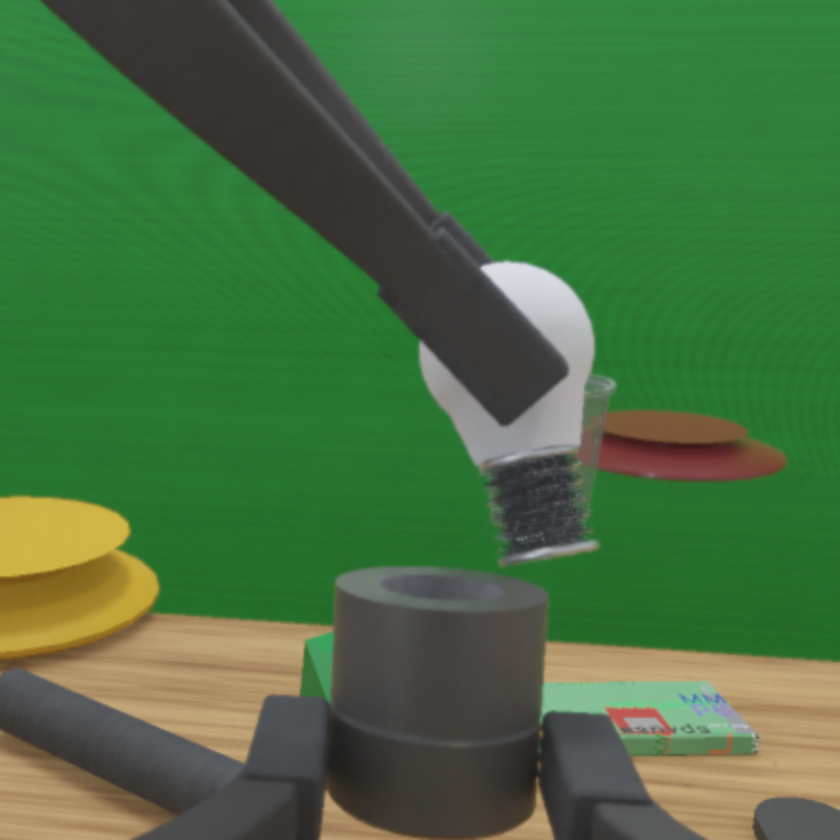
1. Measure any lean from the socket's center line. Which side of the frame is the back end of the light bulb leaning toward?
Left
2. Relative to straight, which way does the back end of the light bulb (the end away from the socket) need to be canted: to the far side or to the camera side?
Camera side
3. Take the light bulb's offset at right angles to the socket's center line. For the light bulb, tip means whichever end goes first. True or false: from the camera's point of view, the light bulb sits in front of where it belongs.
False
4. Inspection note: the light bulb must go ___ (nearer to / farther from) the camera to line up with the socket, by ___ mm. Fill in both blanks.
Nearer to, 11.8 mm
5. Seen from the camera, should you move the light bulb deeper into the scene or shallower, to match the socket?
Shallower
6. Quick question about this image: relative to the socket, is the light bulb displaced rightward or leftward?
It's displaced rightward.
